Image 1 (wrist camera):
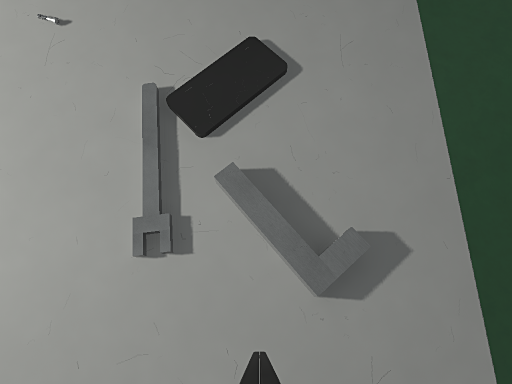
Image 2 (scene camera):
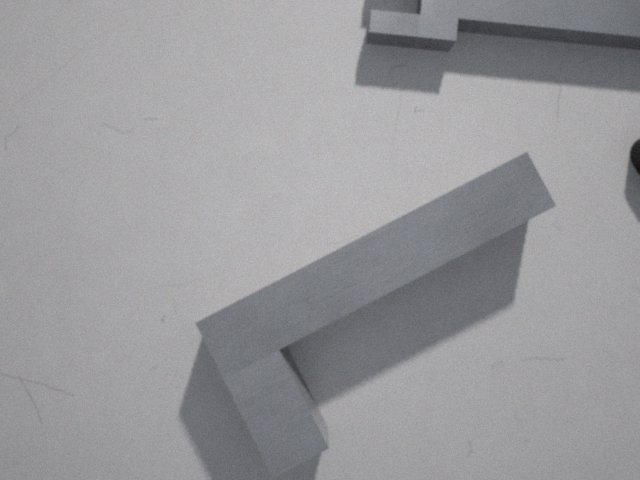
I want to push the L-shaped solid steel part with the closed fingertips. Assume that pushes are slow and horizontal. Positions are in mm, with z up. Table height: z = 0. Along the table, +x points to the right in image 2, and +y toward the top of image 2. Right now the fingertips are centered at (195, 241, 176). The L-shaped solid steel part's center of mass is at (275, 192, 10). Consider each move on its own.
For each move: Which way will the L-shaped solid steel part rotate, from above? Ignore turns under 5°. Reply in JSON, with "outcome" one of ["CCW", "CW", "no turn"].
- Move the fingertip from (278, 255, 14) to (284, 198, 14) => {"outcome": "CW"}
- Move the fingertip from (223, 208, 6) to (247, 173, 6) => {"outcome": "CCW"}
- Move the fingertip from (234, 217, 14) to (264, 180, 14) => {"outcome": "CCW"}
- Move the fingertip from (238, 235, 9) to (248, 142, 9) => {"outcome": "CCW"}
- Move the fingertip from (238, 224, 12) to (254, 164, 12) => {"outcome": "CCW"}
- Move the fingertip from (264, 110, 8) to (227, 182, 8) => {"outcome": "CW"}
